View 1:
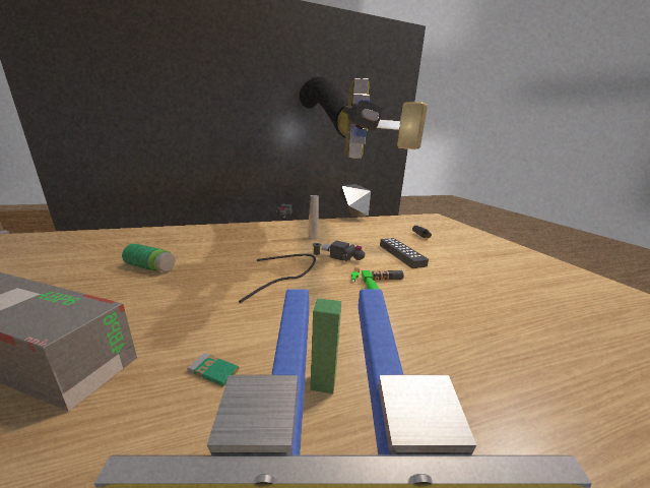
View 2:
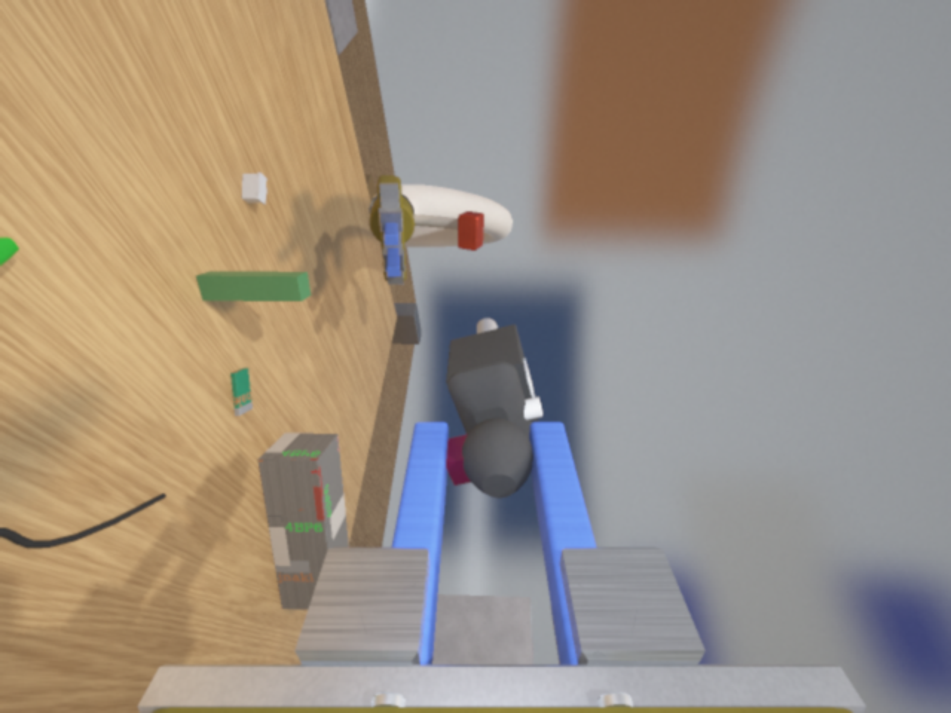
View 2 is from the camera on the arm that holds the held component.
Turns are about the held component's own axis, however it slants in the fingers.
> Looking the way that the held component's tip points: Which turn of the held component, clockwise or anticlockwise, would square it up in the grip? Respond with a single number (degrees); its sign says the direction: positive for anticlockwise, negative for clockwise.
-16
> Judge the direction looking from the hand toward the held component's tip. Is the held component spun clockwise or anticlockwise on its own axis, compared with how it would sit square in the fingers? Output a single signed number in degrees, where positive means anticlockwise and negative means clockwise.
16
